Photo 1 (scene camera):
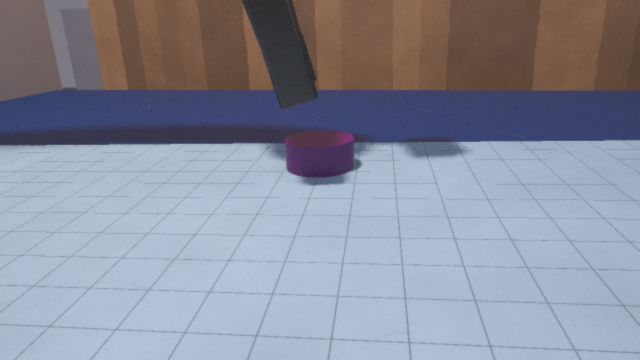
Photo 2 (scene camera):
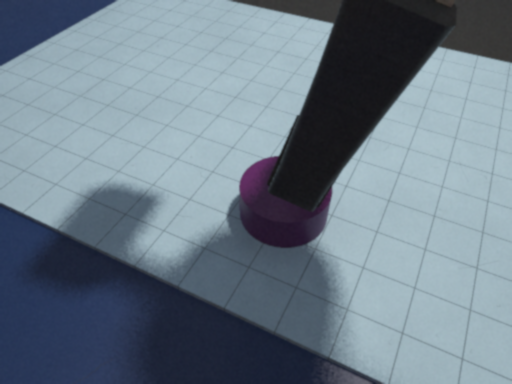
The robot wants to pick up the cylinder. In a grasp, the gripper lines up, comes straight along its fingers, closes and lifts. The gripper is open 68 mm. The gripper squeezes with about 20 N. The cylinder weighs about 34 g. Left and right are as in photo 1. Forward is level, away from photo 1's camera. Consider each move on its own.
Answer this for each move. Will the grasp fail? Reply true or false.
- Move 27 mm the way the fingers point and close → true
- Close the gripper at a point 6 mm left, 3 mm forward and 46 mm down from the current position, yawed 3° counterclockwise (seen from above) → false
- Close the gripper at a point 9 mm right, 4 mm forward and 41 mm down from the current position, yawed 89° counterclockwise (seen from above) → false
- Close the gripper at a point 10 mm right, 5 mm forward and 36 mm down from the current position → false
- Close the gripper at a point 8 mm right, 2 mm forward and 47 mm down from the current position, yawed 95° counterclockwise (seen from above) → false
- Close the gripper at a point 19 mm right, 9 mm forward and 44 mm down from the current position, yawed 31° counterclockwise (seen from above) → false
